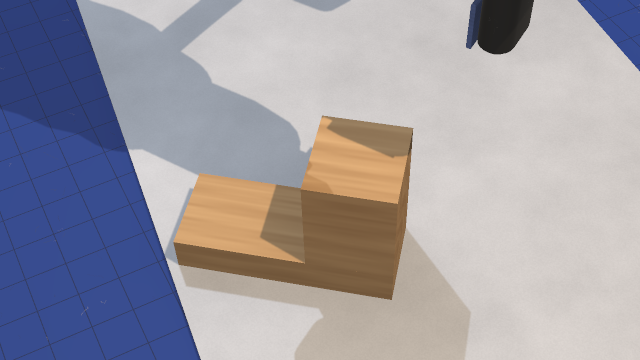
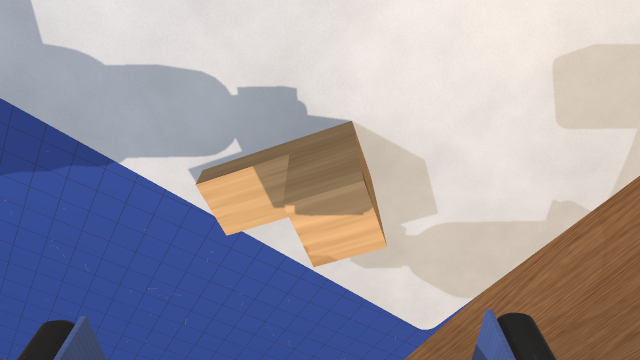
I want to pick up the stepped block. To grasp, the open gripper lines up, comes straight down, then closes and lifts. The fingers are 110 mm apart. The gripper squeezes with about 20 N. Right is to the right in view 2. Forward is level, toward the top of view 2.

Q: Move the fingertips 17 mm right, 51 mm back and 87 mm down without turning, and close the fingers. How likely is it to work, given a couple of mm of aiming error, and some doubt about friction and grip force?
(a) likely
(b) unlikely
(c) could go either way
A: b

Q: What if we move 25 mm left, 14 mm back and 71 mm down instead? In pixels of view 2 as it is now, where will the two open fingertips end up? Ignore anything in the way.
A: [125, 229] and [363, 225]
